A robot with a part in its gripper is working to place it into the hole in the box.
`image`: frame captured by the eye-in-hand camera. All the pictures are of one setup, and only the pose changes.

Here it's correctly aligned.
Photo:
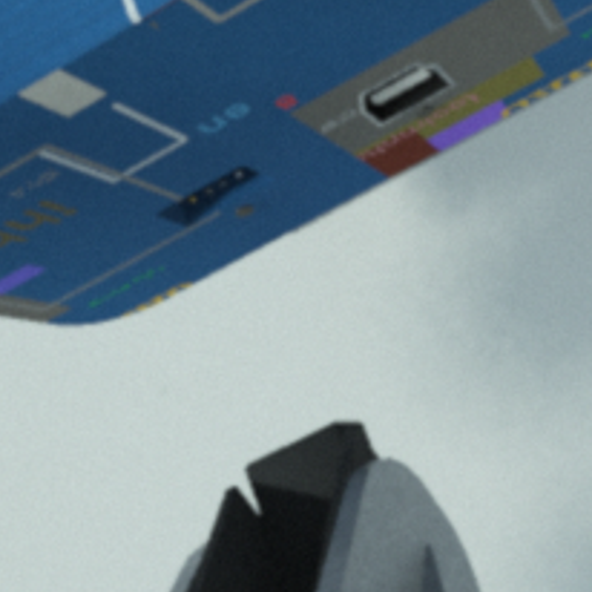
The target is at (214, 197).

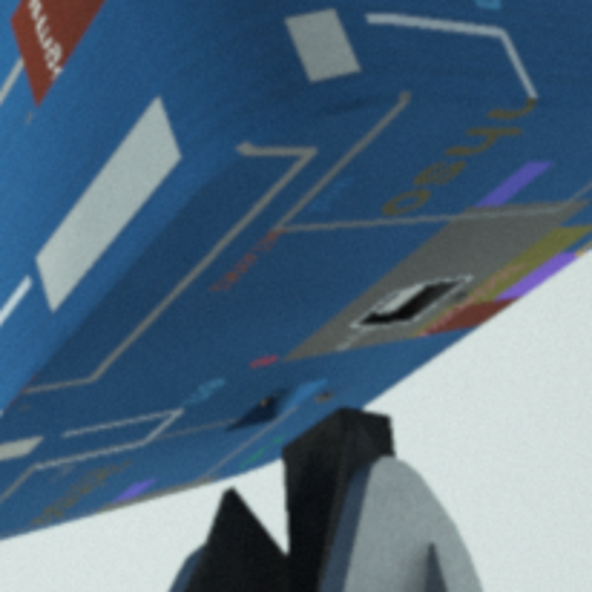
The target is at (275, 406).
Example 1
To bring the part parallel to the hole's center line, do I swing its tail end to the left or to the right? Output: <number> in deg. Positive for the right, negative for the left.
14
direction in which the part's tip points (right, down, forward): [-0.16, -0.82, 0.55]

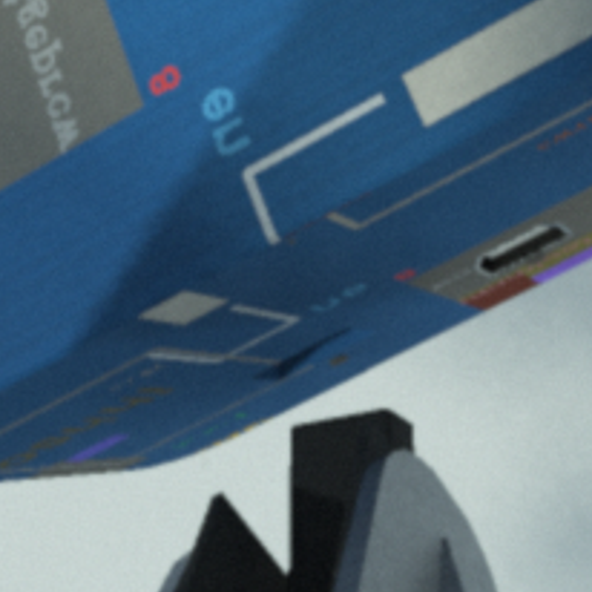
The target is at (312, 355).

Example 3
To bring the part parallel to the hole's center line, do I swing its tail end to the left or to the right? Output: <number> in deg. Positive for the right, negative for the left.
20
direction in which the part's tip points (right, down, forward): [-0.07, -0.88, 0.48]

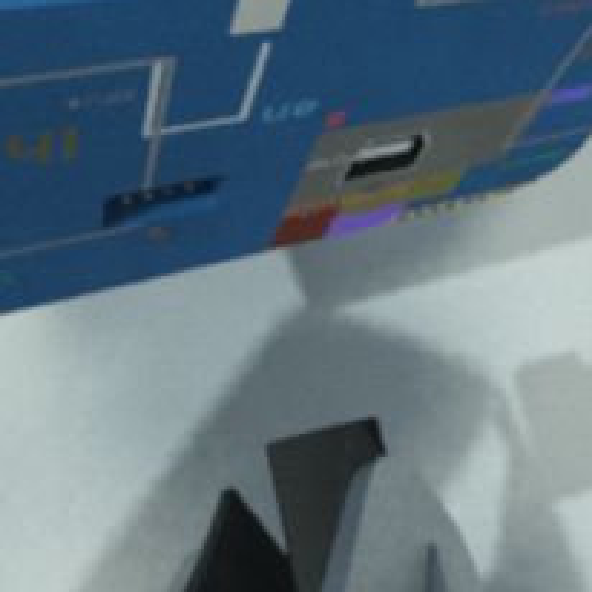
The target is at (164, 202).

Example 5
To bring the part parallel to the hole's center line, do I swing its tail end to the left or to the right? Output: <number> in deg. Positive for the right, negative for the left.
8
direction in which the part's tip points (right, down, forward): [-0.26, -0.91, 0.33]

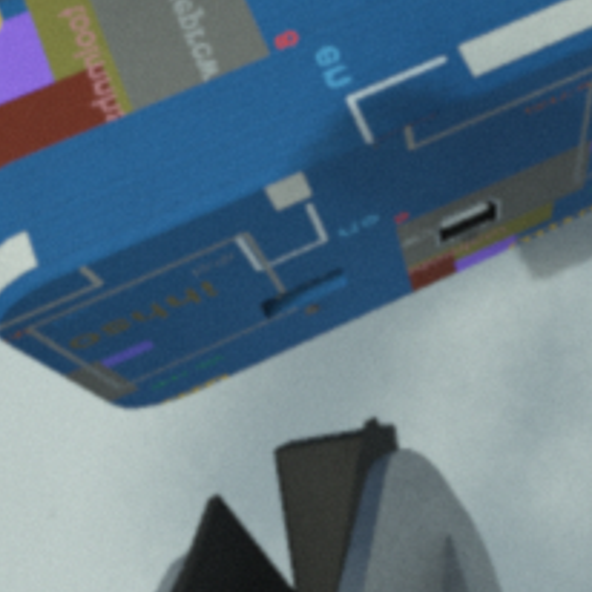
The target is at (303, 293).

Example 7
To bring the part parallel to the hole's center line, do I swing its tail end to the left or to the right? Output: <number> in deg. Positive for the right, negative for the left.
14
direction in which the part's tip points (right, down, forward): [-0.17, -0.98, 0.11]

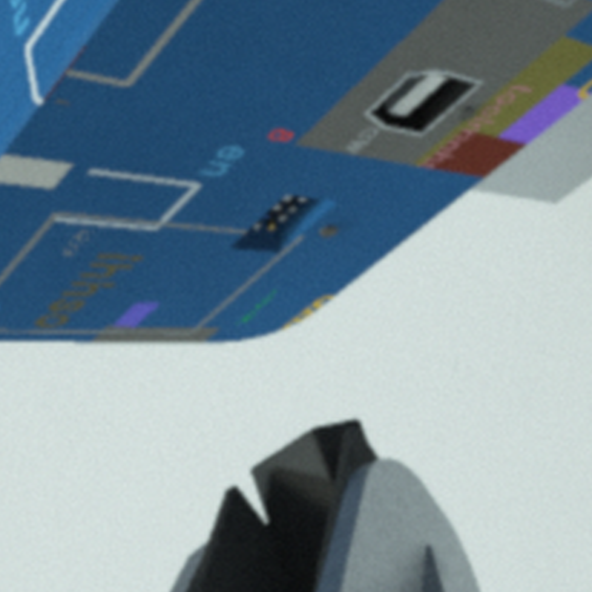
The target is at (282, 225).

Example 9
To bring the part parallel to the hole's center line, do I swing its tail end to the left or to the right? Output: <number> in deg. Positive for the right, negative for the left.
-5
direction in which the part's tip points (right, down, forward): [-0.39, -0.87, 0.32]

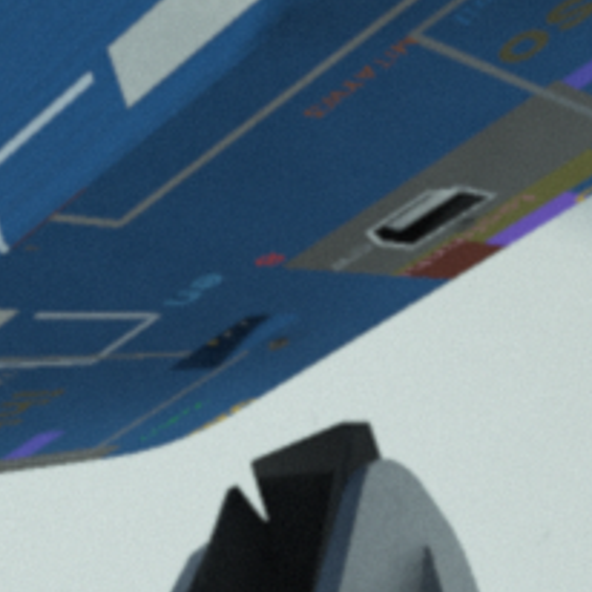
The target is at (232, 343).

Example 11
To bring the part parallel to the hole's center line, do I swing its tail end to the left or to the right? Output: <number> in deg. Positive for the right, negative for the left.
2
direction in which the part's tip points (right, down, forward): [-0.35, -0.89, 0.29]

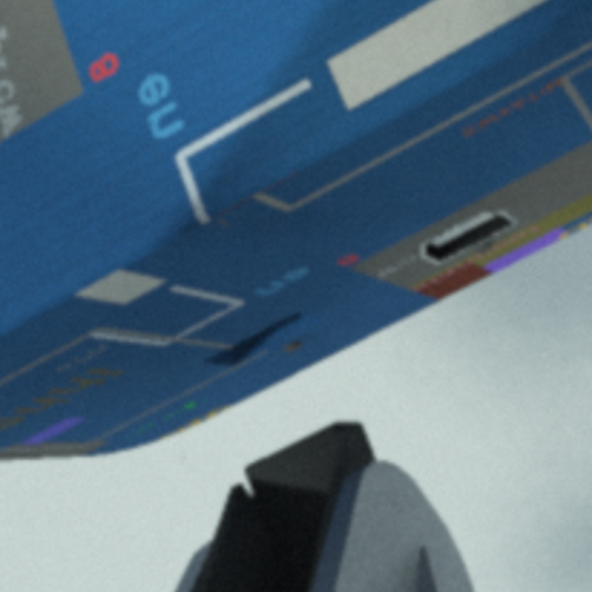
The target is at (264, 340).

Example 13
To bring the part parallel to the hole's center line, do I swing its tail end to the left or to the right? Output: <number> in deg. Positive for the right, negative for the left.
0
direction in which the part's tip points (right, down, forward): [-0.39, -0.87, 0.30]
